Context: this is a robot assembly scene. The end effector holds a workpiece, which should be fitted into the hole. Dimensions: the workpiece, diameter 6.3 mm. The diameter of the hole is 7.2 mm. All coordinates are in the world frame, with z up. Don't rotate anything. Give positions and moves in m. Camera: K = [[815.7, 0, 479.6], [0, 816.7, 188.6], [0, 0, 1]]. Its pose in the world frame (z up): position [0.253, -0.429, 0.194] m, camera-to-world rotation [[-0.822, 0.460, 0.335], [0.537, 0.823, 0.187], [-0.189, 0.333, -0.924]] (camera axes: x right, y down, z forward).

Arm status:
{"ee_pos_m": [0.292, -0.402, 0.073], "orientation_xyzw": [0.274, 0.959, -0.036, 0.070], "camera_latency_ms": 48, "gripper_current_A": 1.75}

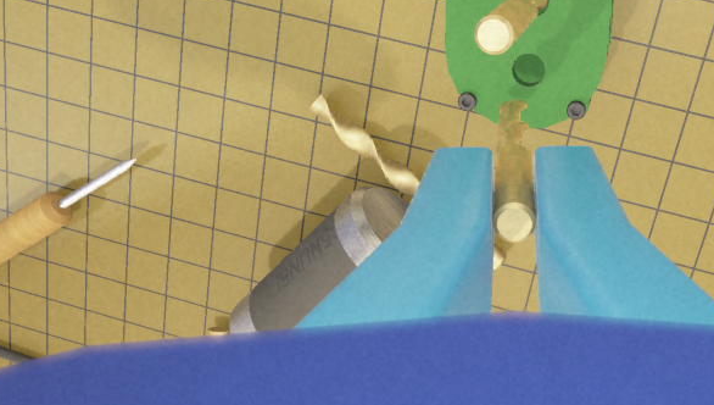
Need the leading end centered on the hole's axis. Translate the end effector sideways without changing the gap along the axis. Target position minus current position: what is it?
[-0.006, -0.005, 0.000]
